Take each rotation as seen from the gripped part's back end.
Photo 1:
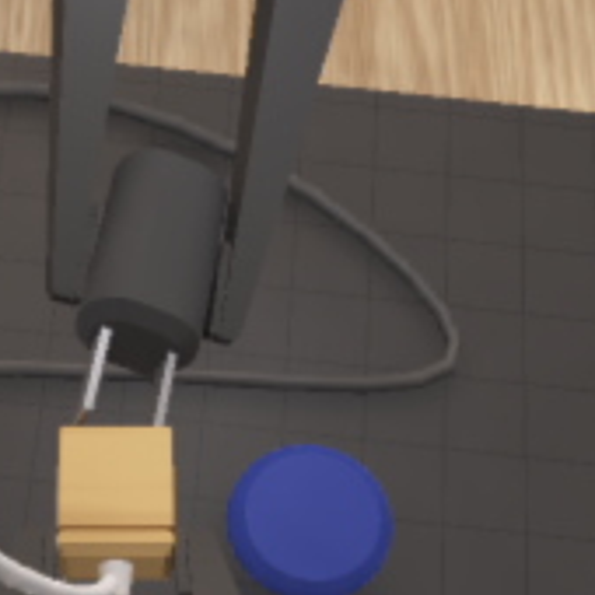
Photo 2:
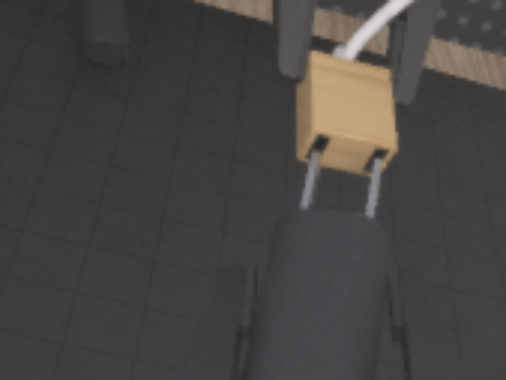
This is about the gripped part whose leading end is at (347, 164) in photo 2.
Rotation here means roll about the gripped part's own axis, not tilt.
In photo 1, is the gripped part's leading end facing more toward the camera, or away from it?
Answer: toward
